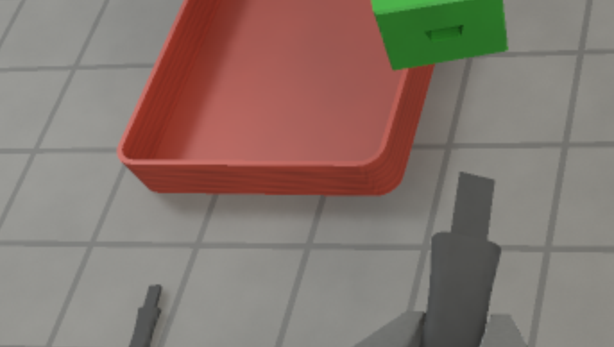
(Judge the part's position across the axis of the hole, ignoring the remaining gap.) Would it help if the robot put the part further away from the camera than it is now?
No
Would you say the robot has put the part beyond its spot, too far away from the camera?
Yes
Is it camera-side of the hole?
No.
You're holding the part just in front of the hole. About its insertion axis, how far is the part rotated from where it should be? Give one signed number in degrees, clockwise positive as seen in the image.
+18°
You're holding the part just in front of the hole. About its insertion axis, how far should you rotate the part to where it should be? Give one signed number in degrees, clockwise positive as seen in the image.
-18°
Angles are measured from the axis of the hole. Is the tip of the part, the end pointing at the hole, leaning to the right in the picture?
Yes
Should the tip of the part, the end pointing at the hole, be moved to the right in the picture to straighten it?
No
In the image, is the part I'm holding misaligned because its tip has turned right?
Yes
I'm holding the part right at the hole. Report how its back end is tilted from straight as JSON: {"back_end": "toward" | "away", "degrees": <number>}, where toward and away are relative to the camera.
{"back_end": "toward", "degrees": 13}
